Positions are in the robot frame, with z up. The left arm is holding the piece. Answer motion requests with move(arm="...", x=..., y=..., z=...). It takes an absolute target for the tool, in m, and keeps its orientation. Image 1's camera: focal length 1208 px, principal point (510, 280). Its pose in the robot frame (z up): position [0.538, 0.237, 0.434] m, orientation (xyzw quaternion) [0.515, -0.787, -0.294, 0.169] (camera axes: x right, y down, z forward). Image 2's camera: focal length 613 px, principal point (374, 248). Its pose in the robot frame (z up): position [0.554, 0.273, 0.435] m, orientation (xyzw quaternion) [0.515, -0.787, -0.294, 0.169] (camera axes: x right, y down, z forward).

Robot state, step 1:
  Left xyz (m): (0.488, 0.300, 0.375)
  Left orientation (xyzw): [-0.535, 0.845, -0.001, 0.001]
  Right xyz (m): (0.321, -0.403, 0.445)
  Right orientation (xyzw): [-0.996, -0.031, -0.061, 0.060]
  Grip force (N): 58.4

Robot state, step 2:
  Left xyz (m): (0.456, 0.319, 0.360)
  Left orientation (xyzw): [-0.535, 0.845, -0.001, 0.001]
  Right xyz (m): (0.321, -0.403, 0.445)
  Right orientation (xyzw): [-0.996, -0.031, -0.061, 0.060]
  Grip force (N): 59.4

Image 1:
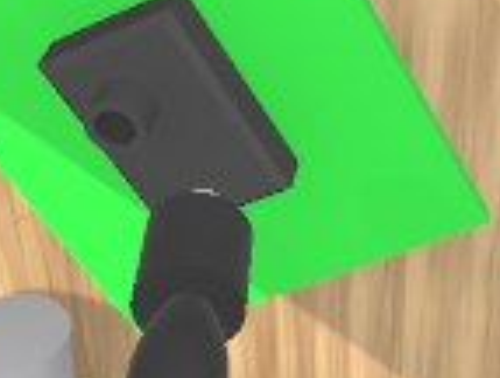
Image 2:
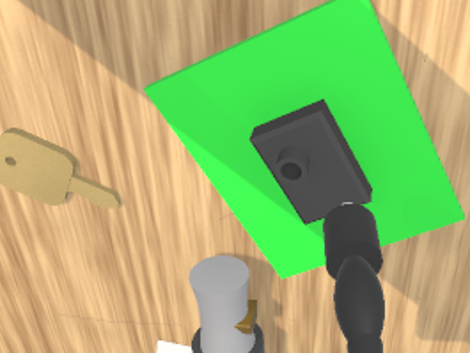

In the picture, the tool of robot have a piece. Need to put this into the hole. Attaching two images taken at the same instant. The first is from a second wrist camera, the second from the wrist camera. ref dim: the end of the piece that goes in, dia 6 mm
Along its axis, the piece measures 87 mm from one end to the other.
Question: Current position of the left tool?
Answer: (0.456, 0.319, 0.360)

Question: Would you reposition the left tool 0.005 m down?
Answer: move(arm="left", x=0.456, y=0.319, z=0.355)

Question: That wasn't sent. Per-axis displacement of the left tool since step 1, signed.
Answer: (-0.032, 0.019, -0.015)
